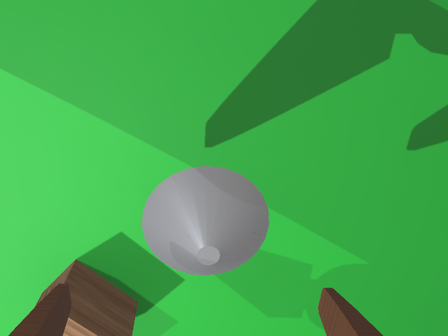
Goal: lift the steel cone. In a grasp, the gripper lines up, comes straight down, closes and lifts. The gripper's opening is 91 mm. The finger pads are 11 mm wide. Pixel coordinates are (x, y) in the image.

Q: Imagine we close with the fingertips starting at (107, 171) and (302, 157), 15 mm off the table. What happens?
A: The fingers miss it, and close on air.
